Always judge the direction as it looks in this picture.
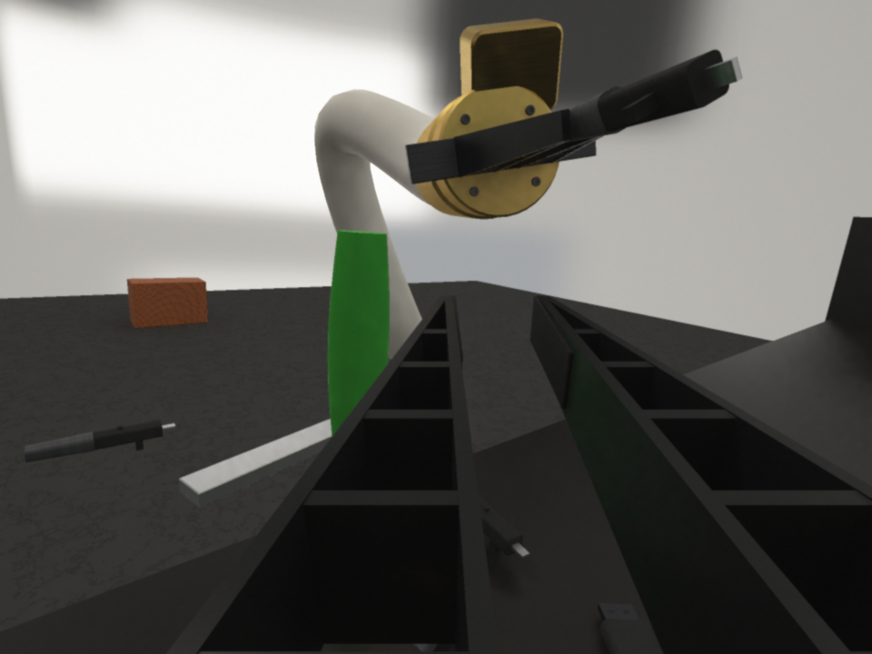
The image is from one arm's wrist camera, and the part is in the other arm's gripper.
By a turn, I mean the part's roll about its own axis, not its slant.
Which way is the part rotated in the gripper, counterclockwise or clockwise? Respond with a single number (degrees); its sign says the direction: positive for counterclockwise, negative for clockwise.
+20
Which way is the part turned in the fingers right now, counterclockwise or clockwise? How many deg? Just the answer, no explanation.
counterclockwise, 20°
